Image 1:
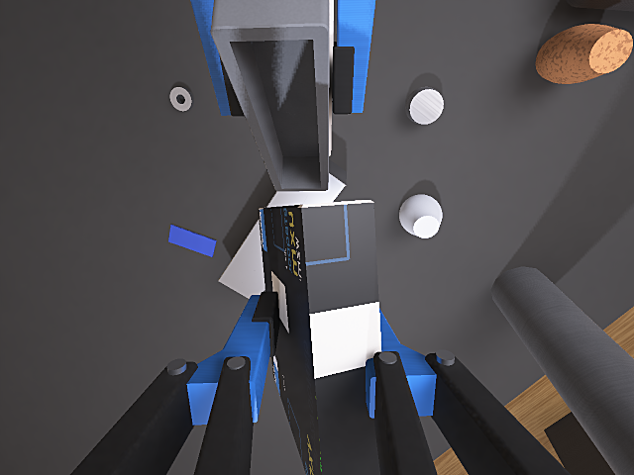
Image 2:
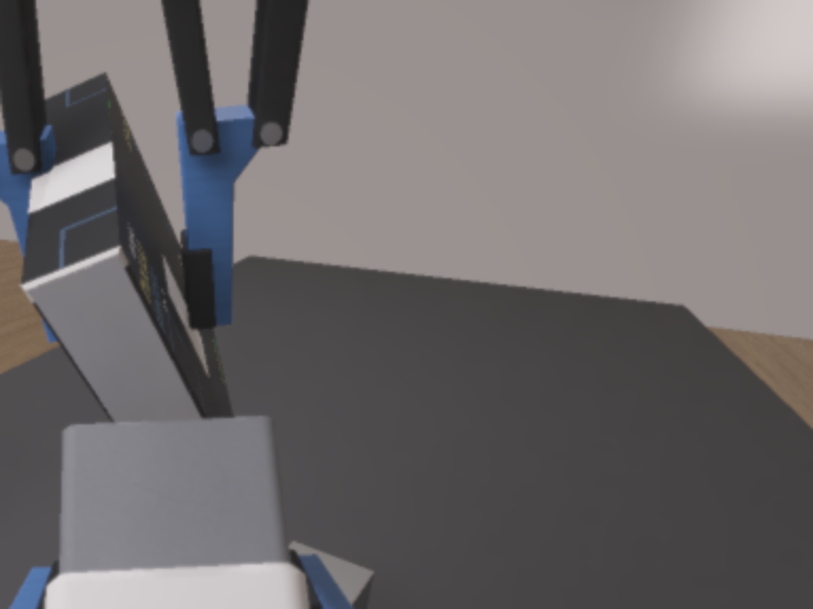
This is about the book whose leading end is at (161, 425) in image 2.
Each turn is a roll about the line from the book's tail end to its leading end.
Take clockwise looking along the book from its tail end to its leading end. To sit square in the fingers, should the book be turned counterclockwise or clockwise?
Counterclockwise
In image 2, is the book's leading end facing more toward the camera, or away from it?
Toward
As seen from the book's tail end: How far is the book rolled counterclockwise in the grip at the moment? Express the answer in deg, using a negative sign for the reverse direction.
-16
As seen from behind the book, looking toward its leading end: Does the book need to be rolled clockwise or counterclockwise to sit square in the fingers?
Counterclockwise
